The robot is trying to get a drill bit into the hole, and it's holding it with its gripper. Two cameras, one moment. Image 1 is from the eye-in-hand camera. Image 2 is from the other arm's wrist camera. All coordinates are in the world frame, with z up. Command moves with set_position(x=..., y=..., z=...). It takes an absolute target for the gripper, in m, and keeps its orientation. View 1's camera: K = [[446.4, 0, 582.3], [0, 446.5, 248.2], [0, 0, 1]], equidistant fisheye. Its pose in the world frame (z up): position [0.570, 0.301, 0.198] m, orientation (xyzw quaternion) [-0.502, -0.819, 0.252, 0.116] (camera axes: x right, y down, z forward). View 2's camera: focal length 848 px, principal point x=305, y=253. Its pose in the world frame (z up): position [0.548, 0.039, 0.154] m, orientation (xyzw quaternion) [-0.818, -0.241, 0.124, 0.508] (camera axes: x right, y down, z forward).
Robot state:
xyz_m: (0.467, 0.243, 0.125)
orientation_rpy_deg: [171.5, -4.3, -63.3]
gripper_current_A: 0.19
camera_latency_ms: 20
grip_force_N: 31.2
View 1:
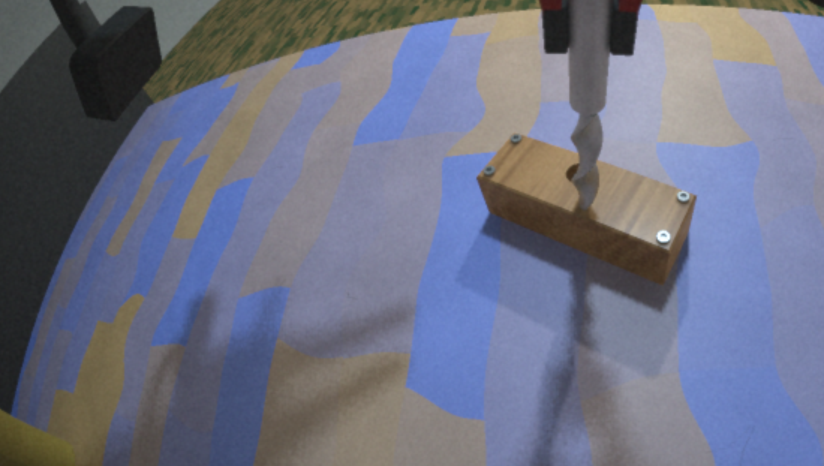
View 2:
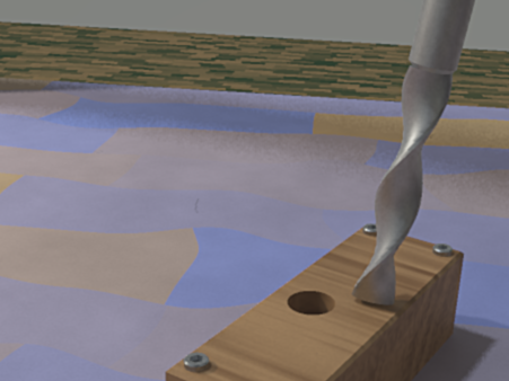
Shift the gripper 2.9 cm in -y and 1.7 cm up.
set_position(x=0.467, y=0.214, z=0.142)
